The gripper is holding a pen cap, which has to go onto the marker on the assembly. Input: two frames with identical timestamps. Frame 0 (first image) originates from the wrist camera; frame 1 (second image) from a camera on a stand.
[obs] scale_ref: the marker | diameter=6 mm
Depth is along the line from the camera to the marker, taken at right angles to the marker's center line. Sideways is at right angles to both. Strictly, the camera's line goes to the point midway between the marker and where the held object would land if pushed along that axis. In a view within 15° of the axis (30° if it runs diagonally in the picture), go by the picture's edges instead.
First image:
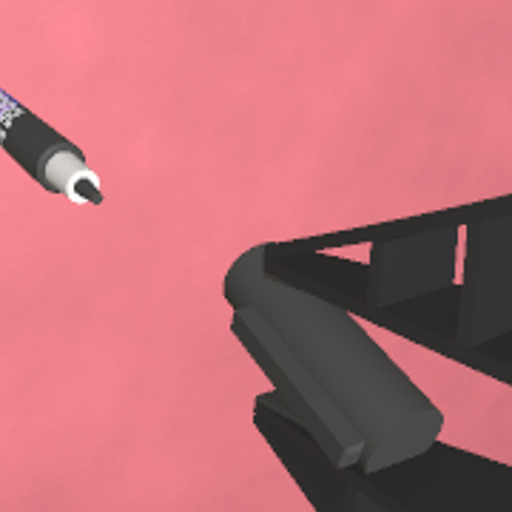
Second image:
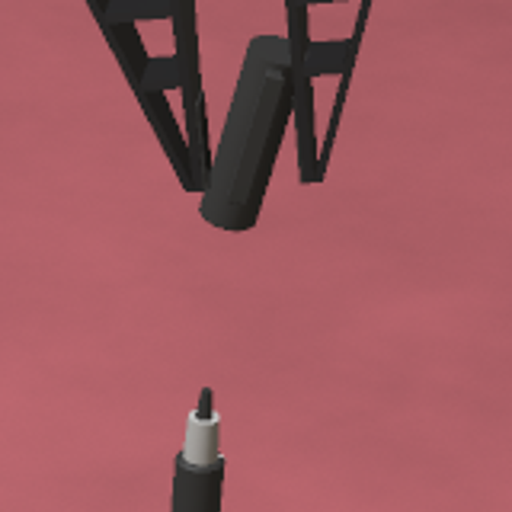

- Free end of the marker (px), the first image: (97, 198)
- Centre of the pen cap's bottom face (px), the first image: (256, 273)
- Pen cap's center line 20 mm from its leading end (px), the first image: (345, 377)
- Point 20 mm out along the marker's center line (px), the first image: (163, 254)
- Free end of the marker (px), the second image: (206, 389)
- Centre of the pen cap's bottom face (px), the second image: (227, 216)
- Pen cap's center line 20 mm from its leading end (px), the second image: (259, 111)
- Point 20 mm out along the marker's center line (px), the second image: (216, 285)
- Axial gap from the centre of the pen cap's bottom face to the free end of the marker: 28.7 mm
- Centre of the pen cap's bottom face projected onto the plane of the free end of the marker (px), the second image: (213, 366)
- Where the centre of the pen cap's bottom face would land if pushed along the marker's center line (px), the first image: (148, 194)
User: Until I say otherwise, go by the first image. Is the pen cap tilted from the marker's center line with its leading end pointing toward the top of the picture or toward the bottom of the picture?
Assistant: Up
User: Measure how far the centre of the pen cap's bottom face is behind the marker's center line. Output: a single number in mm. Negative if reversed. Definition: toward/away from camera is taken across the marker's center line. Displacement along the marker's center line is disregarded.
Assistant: 6.7
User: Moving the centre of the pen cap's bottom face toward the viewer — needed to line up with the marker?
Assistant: Yes
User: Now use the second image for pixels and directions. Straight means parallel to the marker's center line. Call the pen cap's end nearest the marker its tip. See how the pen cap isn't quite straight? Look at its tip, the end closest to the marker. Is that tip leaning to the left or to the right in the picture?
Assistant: Left
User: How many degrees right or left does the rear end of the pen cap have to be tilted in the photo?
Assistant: 11° left.
